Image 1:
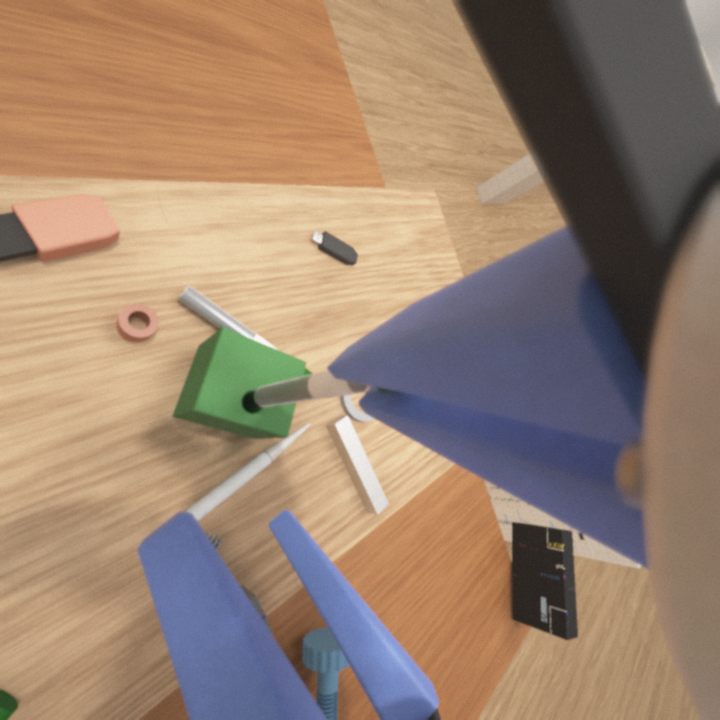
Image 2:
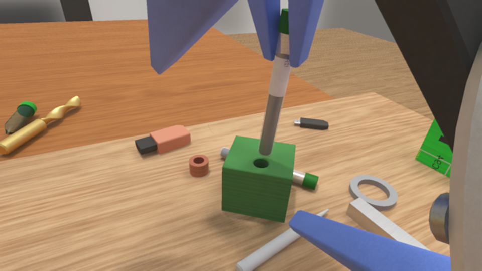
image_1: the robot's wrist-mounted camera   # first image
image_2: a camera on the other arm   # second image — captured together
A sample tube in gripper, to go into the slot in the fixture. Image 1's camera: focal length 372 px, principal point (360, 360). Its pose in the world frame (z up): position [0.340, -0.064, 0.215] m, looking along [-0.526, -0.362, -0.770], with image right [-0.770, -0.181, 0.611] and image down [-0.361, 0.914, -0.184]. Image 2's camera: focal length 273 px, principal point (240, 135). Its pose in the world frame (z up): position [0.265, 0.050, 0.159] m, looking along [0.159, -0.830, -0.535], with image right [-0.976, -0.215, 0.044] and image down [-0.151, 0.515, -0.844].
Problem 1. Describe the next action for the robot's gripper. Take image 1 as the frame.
Swing the sample tube's back end 4° toward the viewer, pivoting on its leading end. Move the sample tube 1 mm toward the bottom of the picture and 3 mm toward the viewer. Then push it straight in.
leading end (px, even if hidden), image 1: (263, 396)
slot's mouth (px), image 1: (253, 402)
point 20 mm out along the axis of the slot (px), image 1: (270, 397)
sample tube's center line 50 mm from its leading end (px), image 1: (327, 384)
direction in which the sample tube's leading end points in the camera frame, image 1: [-0.67, 0.16, 0.73]
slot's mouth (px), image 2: (260, 162)
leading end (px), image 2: (264, 153)
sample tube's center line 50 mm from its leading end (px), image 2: (278, 85)
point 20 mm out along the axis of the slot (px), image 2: (263, 138)
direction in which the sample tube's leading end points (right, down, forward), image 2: [-0.12, 0.83, 0.54]
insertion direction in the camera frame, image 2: [-0.04, 0.84, 0.54]
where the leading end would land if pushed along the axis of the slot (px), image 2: (263, 160)
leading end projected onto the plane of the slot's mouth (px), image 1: (257, 398)
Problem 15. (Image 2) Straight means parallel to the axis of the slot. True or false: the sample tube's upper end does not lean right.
false
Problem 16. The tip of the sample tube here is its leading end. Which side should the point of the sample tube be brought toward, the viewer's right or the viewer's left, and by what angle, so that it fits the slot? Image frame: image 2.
The viewer's right, 4°
